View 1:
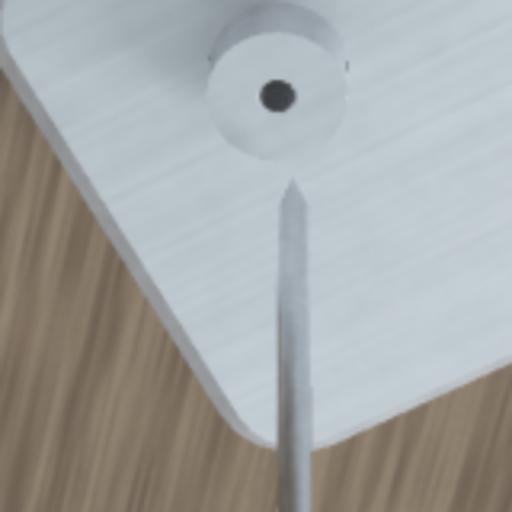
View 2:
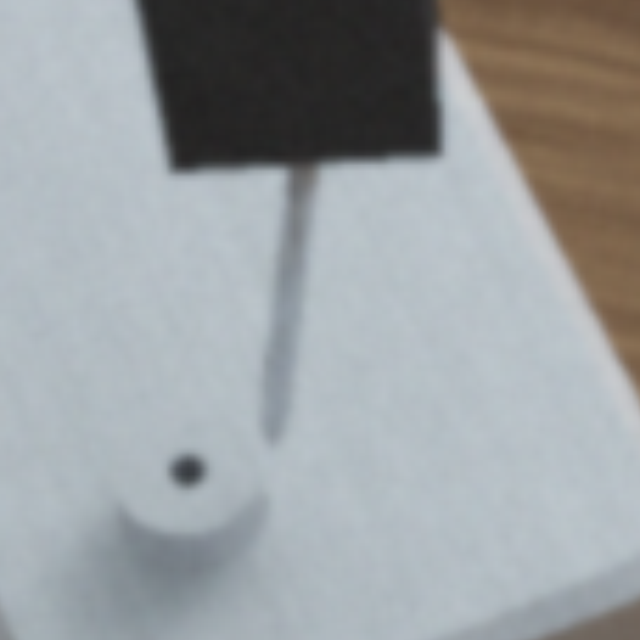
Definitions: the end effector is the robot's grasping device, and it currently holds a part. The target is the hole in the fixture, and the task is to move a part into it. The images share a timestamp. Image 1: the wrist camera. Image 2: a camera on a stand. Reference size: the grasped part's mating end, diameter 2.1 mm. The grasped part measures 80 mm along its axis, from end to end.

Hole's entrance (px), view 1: (277, 97)
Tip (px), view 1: (293, 179)
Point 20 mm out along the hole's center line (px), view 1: (268, 254)
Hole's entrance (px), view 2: (186, 470)
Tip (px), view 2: (270, 448)
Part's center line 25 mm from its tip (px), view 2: (295, 234)
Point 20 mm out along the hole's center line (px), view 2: (150, 303)
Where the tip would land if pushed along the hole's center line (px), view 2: (272, 459)
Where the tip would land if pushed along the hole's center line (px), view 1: (293, 170)

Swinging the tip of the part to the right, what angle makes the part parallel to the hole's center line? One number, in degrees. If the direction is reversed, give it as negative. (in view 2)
9
